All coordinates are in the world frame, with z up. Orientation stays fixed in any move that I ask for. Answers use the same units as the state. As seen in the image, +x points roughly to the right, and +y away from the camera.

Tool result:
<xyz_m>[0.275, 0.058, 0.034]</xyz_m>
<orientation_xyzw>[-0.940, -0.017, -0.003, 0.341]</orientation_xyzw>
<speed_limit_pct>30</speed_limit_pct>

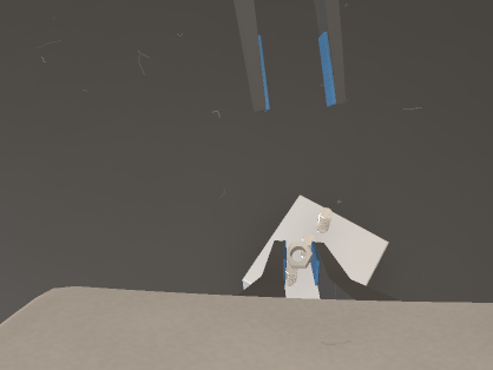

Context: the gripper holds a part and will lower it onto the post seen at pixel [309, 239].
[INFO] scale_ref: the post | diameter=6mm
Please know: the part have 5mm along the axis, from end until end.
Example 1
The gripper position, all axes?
[0.275, 0.058, 0.034]

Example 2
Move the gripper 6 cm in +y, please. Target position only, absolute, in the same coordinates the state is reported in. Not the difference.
[0.275, 0.118, 0.034]

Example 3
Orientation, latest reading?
[-0.940, -0.017, -0.003, 0.341]
